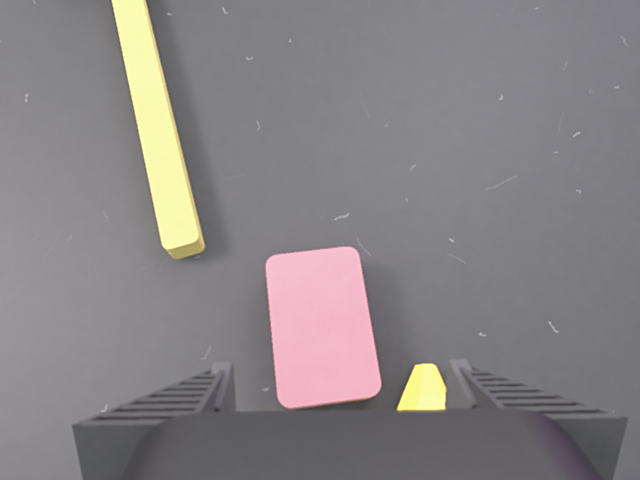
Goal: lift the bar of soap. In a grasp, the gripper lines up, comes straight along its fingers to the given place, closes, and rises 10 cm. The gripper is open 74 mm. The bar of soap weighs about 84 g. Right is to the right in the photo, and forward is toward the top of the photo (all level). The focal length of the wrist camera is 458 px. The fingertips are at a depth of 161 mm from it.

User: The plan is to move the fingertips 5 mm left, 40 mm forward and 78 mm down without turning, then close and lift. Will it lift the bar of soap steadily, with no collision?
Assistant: Yes.

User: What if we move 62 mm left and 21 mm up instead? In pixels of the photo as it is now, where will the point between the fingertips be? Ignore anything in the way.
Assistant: [142, 378]

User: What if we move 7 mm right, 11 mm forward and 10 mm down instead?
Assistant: [357, 355]
